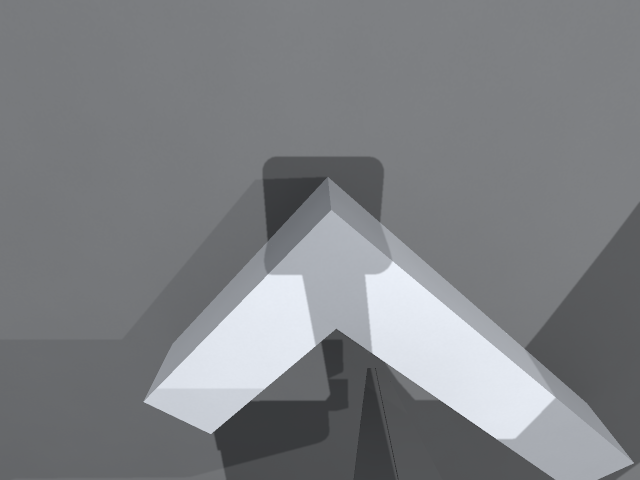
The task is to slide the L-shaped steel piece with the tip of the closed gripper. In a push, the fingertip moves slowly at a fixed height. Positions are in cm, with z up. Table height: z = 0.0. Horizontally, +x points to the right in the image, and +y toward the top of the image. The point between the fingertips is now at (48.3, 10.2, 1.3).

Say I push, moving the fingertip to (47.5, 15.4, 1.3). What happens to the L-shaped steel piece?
It slides, and turns clockwise by about 15° (seen from above).
